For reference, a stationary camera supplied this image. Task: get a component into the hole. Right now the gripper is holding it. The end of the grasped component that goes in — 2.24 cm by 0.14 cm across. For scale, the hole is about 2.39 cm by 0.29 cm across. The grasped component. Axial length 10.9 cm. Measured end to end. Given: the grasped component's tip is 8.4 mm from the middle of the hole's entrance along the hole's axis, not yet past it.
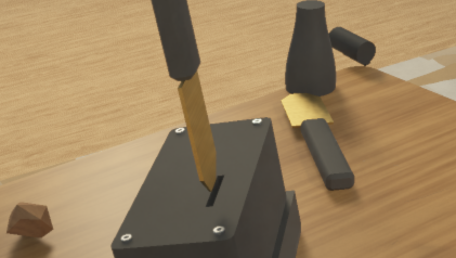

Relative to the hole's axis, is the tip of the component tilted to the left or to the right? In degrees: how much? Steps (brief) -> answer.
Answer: Tip at [212, 185]
50 mm back along its center line: [181, 53]
If it were straight, that would be at [181, 53]
The difference has a component of 0.5 px to the right
At about 3.03 px/mm, that's 0.5 / 3.03 = 0.2 mm
Its tail end leans asin(0.2 / 50) = 0° that way
So: 0 deg
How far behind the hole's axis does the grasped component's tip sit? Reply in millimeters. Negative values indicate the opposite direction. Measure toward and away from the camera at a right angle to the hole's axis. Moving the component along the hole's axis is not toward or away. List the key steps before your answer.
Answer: Tip at [212, 185], hole at [215, 190]
Gap along the axis ≈ 8.4 mm
Pushed straight in, it lands at [217, 206]
Its miss has a component of 15.6 px toward the viewer
Scale that way ≈ 1.25 px/mm
Offset = 15.6 / 1.25 = 12.5 mm
So: -12.5
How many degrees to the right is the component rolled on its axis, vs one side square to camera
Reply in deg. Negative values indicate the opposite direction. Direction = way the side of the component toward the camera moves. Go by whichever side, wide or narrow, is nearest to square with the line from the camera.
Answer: -17
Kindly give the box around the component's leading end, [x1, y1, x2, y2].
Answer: [209, 179, 216, 191]
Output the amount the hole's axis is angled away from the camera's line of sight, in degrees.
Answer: 63 deg
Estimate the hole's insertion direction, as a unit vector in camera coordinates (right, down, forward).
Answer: [0.22, 0.86, 0.46]
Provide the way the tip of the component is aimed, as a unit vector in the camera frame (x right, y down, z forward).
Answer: [0.22, 0.86, 0.46]
